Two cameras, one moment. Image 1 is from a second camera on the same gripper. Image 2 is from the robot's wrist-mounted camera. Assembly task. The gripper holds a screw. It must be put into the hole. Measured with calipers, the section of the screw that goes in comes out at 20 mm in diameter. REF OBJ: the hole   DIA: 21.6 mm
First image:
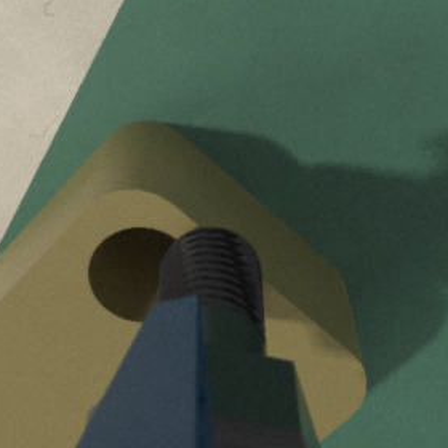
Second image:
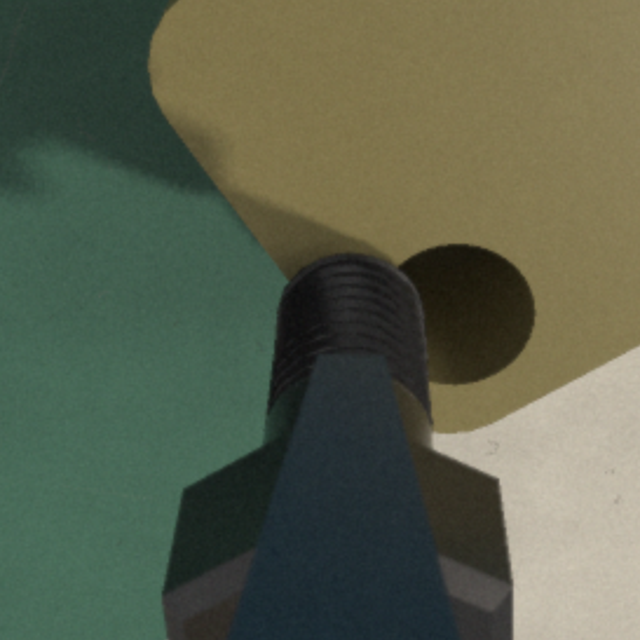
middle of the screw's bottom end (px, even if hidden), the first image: [211, 269]
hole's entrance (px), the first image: [142, 276]
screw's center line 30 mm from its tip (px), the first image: [209, 353]
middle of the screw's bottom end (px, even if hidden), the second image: [351, 315]
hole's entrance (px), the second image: [454, 316]
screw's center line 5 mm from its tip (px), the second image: [350, 333]
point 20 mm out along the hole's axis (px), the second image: [463, 392]
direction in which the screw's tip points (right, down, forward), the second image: [0.03, -0.49, 0.87]
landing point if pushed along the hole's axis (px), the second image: [351, 309]
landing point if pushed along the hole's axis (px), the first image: [211, 265]
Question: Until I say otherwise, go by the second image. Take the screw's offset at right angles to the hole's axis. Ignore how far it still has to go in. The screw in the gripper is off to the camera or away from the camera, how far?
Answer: To the camera, 1.7 mm.
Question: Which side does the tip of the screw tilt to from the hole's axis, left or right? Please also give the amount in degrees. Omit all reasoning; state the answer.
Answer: 0 degrees
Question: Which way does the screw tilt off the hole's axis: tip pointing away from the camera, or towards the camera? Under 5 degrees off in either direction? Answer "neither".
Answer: neither
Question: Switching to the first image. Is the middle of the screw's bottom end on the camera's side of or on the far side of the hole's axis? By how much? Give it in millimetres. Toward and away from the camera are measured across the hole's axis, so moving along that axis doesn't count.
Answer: camera's side, 3.8 mm
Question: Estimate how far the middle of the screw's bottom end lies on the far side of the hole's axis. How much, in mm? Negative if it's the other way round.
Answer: -3.8
